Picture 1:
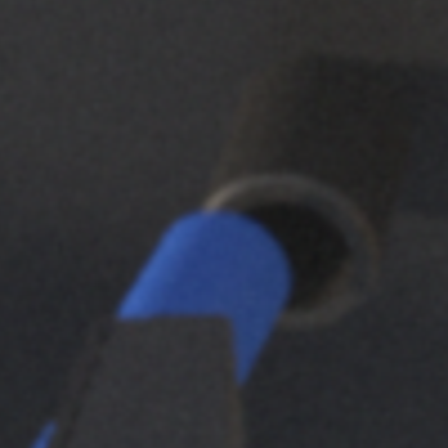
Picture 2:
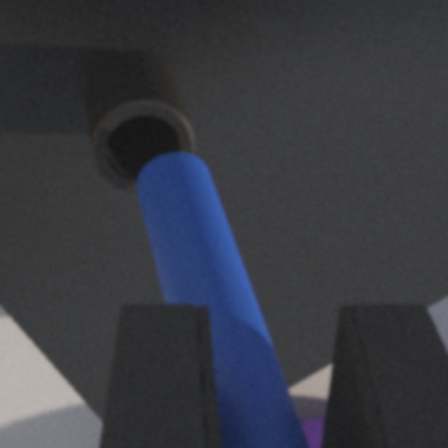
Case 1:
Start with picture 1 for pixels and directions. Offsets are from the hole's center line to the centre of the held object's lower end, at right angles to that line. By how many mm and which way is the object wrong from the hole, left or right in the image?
3.1 mm left
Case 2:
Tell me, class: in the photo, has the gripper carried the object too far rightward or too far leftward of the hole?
It has carried it too far leftward.
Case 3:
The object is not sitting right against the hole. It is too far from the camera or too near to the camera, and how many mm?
Too near to the camera, by 0.8 mm.
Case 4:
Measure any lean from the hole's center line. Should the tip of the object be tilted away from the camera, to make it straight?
No
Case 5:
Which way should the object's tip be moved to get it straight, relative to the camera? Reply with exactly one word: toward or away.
toward
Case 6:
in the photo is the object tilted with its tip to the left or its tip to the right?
right
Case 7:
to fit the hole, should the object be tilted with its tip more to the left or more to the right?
left
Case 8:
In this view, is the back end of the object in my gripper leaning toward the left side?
Yes
